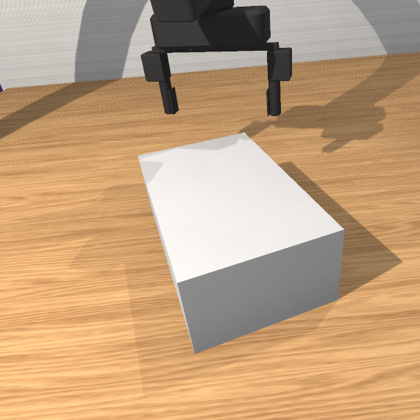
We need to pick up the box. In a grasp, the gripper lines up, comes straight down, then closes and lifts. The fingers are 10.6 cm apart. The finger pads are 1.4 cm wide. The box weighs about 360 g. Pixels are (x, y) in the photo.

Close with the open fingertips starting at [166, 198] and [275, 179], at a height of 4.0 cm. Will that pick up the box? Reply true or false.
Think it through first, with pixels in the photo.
Way in: a finger hits the box at [159, 177].
Answer: false
